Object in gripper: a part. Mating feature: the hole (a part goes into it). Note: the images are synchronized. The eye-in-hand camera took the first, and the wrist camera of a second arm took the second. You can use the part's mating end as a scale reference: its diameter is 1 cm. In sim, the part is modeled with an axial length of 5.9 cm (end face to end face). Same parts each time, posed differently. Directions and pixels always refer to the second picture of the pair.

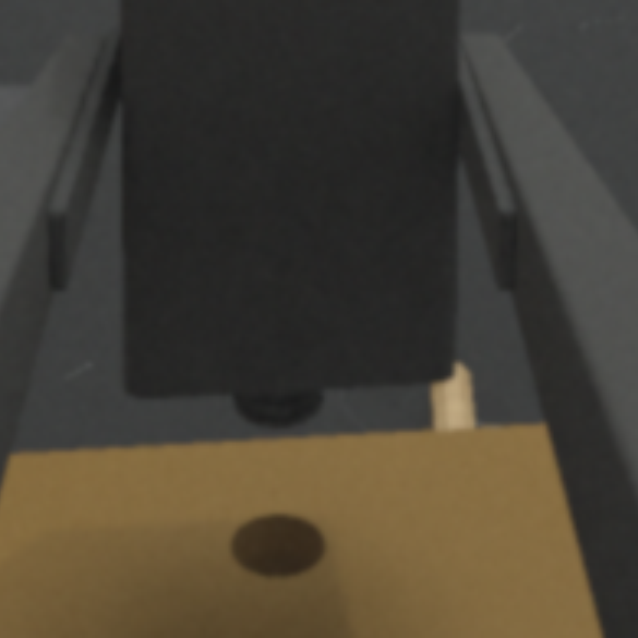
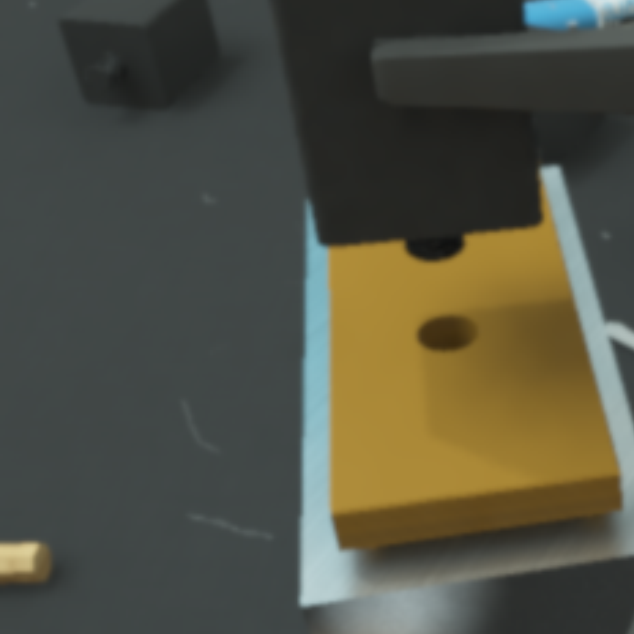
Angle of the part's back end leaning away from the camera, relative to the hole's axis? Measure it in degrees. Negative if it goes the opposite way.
0
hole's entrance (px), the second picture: [447, 333]
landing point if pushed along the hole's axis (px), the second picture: [447, 333]

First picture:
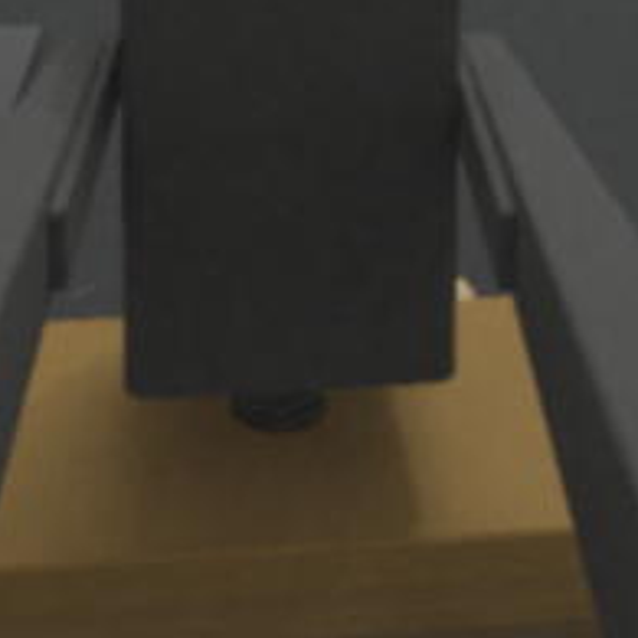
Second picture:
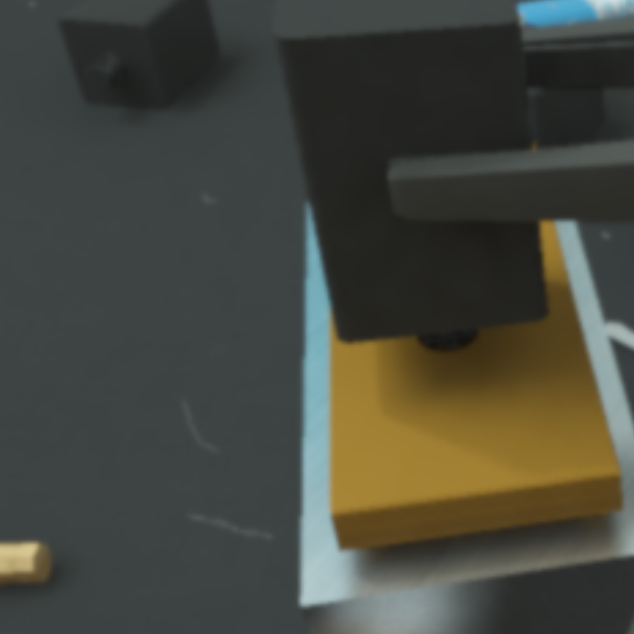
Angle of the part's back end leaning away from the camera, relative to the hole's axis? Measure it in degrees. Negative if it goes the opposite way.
0
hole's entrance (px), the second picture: [447, 333]
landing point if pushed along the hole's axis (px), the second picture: [446, 333]
